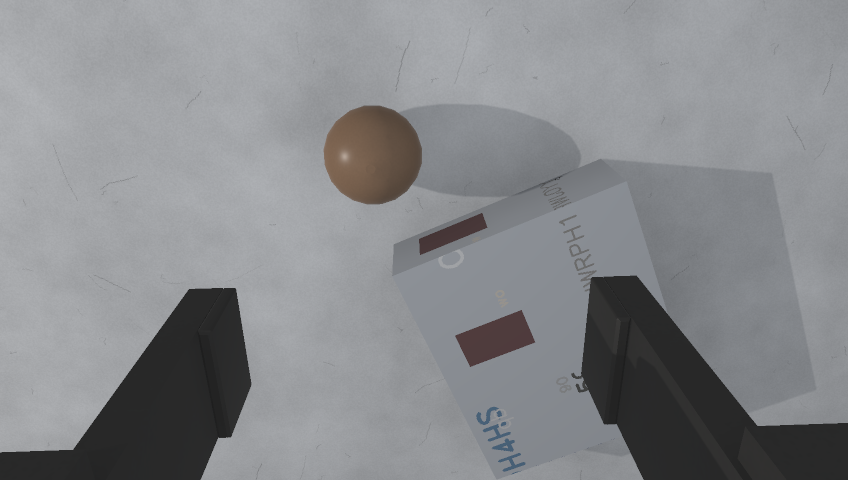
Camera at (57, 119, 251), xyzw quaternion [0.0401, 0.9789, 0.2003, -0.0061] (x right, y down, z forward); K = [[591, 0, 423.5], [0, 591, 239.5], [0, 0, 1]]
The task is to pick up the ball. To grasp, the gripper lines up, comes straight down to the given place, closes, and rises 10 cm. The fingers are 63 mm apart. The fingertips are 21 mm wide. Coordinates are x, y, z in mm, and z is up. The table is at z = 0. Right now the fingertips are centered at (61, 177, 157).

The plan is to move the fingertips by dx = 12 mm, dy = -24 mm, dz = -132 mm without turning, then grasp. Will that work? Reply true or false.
false
